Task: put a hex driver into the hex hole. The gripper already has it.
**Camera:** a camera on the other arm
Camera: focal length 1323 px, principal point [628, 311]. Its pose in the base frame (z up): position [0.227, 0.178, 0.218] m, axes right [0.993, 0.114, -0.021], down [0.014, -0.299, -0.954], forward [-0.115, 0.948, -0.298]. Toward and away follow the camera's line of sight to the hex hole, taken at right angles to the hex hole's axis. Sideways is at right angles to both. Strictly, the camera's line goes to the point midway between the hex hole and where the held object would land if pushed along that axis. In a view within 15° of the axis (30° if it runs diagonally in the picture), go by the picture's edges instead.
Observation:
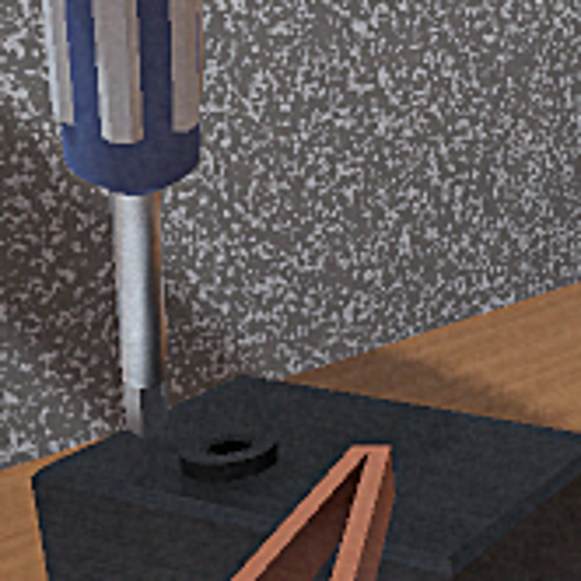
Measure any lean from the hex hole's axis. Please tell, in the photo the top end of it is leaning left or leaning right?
right
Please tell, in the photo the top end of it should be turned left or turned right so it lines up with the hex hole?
left
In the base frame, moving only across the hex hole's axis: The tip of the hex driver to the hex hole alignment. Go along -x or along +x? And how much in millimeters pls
13 mm +x
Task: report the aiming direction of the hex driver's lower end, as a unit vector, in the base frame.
[-0.25, 0.35, -0.90]
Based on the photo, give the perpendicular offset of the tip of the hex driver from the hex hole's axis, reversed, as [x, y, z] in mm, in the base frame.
[13.0, -3.3, 0.0]
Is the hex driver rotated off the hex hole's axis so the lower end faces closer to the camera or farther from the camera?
Farther
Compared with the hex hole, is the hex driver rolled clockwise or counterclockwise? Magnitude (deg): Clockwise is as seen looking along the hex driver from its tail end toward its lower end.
Unclear from this view: somewhere between 25 degrees clockwise and 13 degrees counterclockwise. A closer look or another angle would help.
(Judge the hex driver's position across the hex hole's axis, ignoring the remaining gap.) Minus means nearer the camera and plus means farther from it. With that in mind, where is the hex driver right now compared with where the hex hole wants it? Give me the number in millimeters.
+9 mm
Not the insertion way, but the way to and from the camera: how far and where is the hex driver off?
9 mm too far from the camera
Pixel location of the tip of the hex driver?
[147, 425]
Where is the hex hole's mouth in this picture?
[227, 444]
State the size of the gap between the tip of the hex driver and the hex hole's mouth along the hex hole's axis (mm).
1
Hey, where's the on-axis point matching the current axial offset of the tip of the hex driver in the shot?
[226, 436]
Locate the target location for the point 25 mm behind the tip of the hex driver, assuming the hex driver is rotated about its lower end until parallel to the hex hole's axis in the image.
[123, 252]
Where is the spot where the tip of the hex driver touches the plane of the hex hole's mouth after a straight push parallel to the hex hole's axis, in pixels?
[148, 432]
